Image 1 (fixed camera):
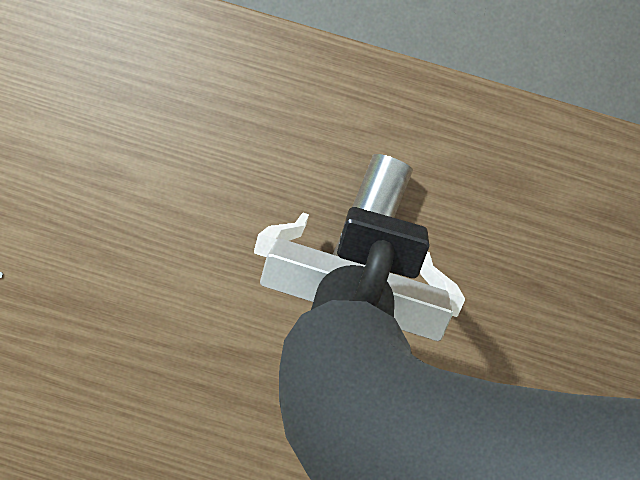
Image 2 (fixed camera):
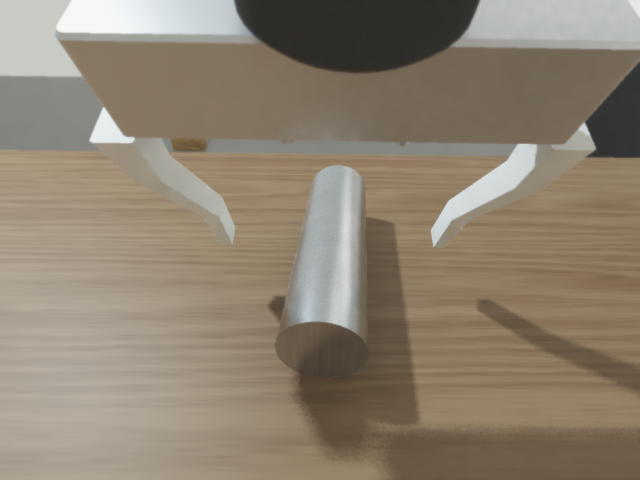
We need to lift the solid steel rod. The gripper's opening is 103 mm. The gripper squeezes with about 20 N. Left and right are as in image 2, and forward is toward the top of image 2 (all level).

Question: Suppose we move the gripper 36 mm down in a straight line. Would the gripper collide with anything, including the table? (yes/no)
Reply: yes
